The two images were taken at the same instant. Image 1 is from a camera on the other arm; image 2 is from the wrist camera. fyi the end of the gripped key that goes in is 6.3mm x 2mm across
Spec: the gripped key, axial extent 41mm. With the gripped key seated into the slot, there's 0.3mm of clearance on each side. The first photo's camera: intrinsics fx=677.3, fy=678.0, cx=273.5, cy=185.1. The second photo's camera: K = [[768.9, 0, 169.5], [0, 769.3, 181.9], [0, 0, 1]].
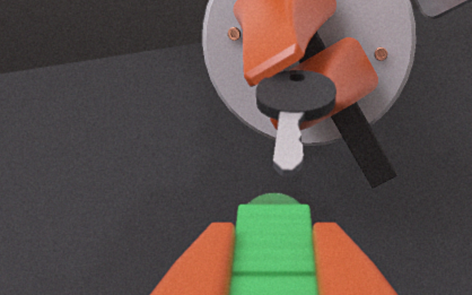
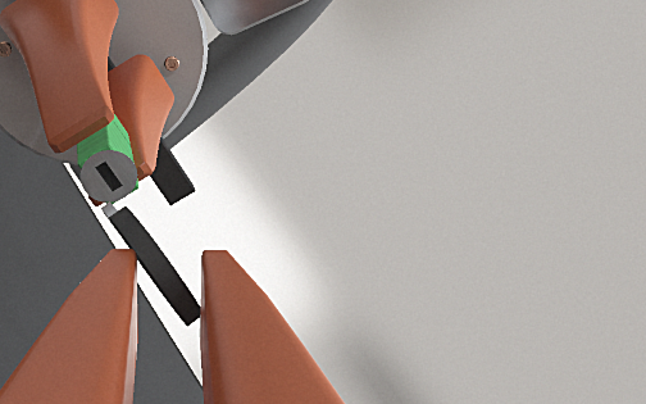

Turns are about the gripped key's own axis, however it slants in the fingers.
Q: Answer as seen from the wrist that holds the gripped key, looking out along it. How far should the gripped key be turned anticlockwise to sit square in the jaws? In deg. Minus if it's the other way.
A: -32.7
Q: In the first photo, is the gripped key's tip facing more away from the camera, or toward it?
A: toward
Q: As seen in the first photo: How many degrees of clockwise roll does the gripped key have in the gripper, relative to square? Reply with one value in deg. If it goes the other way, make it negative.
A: +32.7
